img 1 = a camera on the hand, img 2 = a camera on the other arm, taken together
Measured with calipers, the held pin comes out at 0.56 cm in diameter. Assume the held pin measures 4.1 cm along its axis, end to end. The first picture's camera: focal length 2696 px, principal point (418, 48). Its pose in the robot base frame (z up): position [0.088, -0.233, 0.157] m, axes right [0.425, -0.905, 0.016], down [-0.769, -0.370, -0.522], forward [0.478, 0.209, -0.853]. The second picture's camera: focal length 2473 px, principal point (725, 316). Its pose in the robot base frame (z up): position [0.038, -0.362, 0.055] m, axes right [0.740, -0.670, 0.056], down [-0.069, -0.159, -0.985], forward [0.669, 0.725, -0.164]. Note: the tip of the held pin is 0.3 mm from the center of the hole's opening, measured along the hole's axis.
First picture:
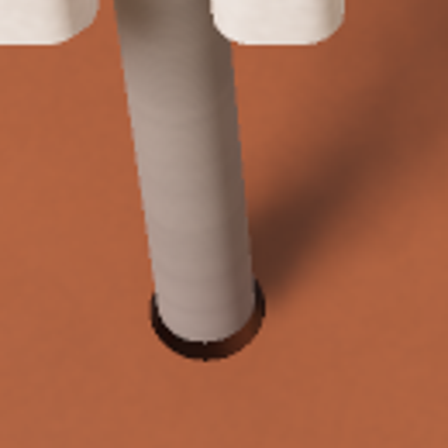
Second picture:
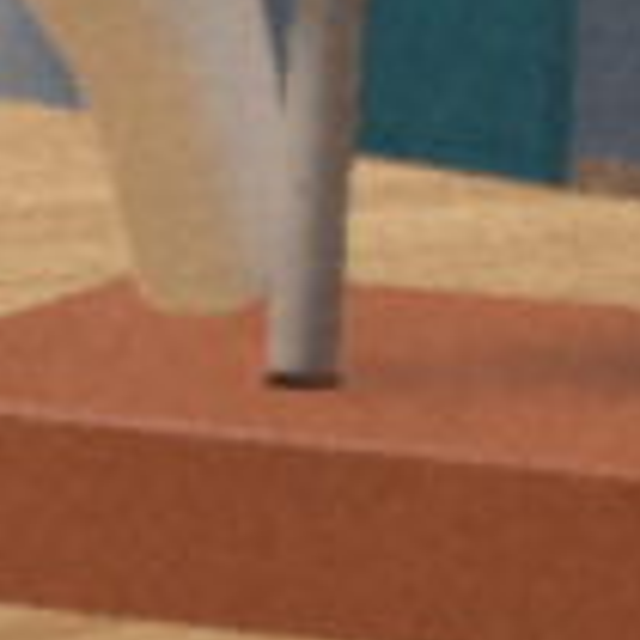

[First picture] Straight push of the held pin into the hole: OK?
Not yet. Tilt the held pin's upper end 6° closer to the camera, pivoting on its lower end. Then guide it straight in.
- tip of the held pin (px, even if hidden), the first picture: (207, 306)
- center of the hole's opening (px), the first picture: (207, 308)
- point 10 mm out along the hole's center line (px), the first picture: (198, 228)
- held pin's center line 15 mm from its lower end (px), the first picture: (189, 158)
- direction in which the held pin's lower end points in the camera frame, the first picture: [0.00, 0.61, 0.79]
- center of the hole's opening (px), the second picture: (302, 381)
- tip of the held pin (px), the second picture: (302, 378)
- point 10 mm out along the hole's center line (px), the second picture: (306, 259)
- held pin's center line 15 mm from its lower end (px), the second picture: (315, 192)
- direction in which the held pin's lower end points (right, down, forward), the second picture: [-0.08, 0.99, 0.06]
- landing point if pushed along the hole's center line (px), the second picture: (302, 381)
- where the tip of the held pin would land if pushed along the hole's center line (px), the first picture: (207, 309)
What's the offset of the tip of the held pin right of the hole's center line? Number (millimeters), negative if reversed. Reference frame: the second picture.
0
